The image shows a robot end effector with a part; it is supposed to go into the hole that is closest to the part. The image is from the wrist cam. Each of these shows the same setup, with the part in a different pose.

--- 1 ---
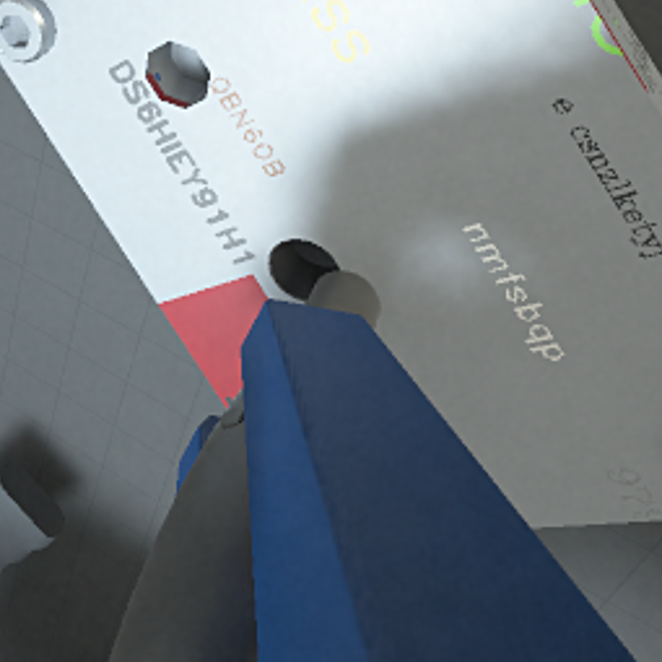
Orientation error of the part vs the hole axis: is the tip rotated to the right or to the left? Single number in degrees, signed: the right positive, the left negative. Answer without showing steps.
2
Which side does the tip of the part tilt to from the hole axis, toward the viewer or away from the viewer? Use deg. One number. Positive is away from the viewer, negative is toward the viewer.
2
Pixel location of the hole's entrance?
(304, 271)
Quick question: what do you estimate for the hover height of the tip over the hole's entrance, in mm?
0

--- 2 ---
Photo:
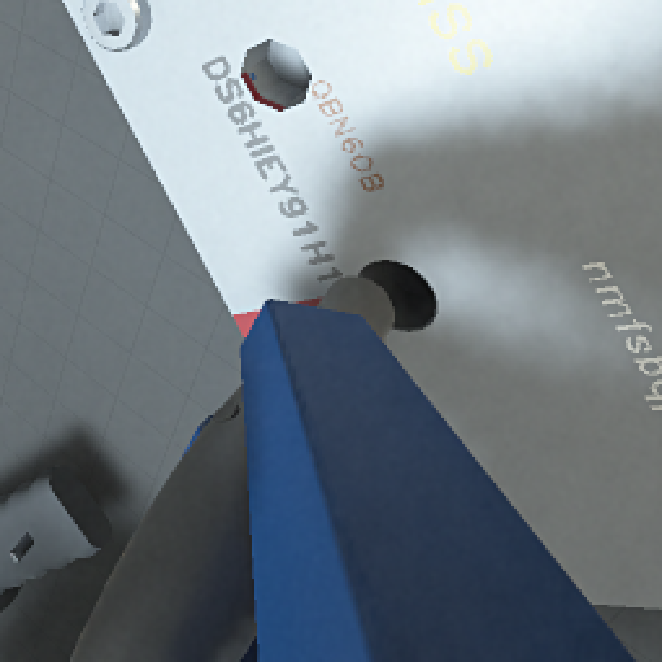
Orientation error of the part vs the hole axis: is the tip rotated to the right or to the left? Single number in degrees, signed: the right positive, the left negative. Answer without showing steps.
0
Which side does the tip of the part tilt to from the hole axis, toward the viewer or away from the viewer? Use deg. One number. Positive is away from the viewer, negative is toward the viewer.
0
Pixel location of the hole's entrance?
(395, 296)
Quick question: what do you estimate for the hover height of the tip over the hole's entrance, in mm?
0

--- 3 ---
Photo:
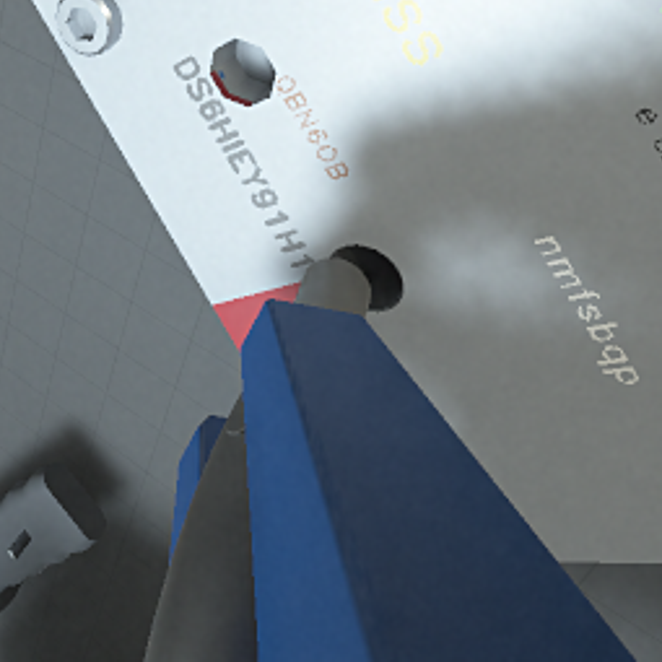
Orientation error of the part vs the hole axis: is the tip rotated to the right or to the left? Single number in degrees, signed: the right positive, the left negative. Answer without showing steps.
-7
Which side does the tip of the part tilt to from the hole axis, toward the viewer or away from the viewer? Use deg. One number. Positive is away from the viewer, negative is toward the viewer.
0
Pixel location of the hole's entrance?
(364, 278)
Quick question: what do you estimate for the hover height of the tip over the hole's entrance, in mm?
1

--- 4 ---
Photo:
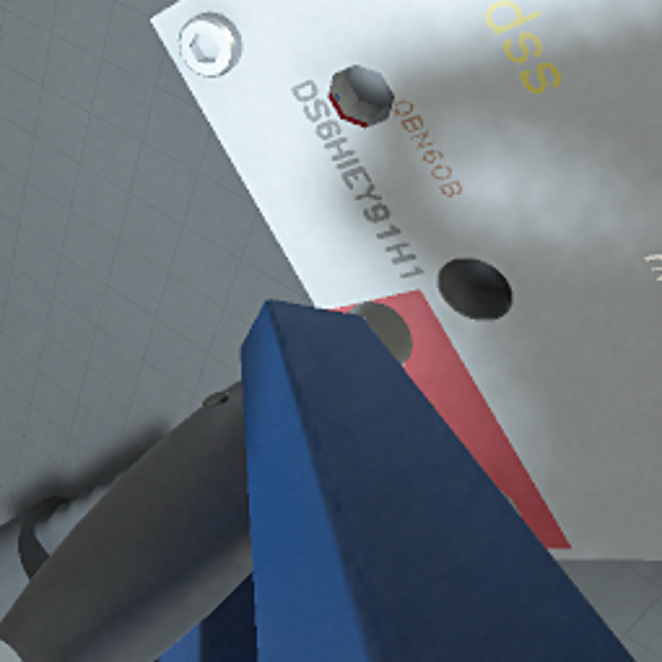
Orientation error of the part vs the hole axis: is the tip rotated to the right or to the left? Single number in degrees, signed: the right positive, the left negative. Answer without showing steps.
9
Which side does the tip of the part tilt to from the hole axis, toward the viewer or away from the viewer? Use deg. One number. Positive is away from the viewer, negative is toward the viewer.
4
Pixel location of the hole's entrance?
(474, 289)
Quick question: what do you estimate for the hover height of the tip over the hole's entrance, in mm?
12

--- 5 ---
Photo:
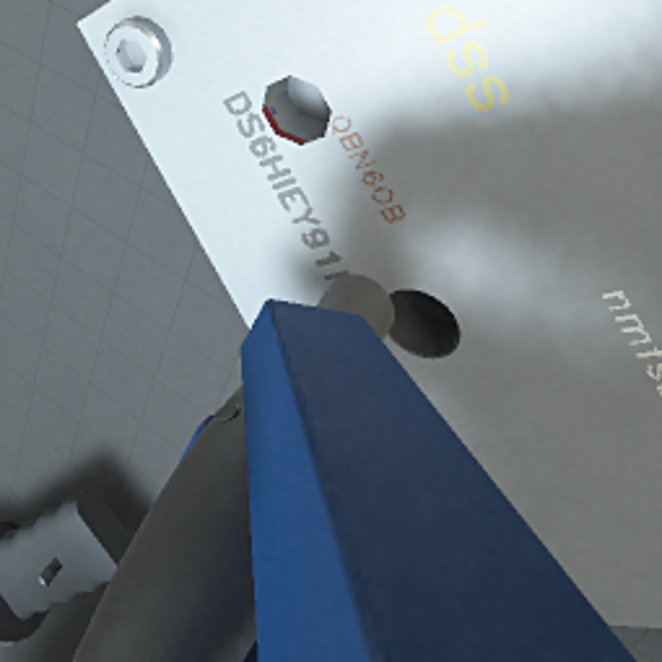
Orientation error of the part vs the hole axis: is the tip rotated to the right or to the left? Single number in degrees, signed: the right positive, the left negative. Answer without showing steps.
0
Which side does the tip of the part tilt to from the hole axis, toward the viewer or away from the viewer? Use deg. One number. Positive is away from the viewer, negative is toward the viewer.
0
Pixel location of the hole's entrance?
(418, 324)
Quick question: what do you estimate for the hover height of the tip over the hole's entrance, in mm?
2

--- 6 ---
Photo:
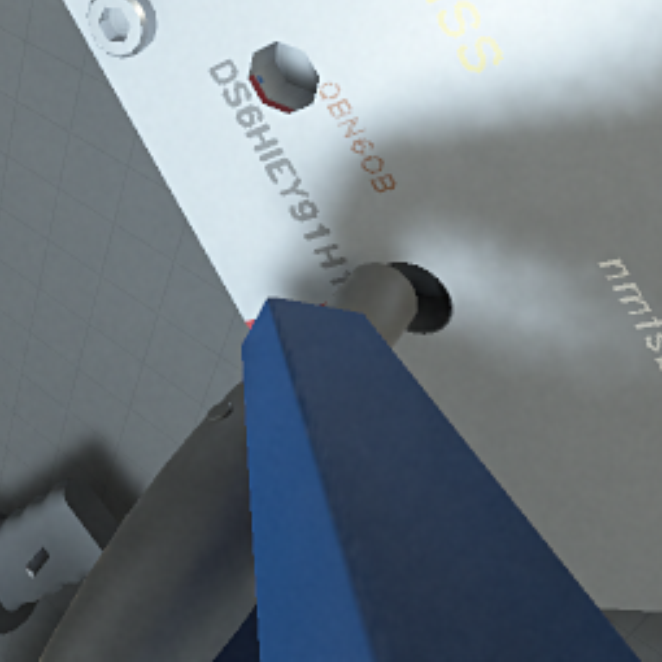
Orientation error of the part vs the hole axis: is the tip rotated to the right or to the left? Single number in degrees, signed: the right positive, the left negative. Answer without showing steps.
4
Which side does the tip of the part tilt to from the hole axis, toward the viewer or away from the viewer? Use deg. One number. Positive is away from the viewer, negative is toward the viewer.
-7
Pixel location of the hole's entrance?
(410, 298)
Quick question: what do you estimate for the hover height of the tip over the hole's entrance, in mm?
1

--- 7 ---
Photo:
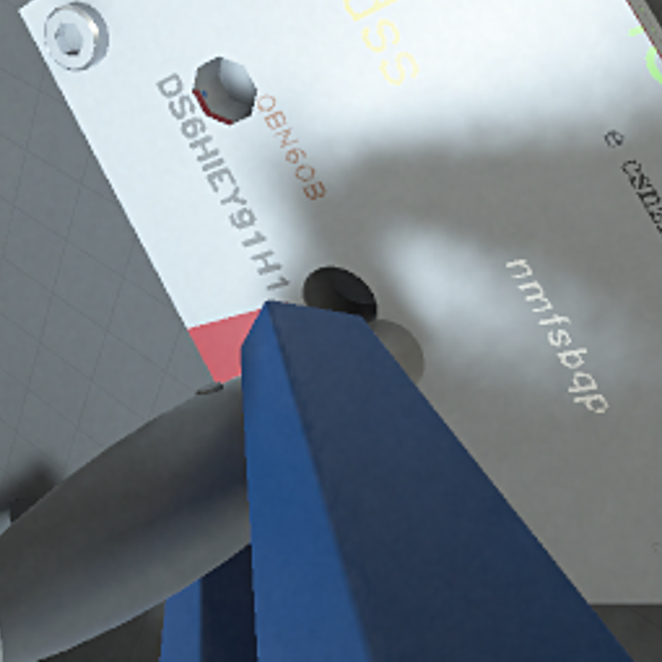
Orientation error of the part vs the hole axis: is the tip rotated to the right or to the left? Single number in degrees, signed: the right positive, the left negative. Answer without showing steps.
17
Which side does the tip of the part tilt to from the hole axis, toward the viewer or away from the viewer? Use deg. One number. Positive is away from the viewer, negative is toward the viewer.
1
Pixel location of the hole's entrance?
(339, 301)
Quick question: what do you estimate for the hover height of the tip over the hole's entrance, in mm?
2

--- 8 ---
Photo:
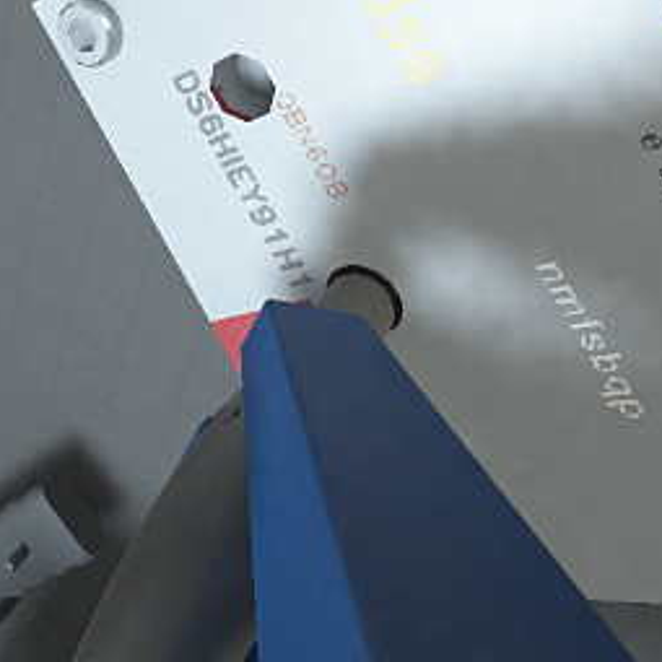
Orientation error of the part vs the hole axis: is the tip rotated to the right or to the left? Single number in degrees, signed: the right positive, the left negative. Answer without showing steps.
0
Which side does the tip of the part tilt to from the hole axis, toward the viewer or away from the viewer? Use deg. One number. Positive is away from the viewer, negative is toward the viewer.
0
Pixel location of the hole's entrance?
(363, 299)
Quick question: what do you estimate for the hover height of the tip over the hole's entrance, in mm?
0
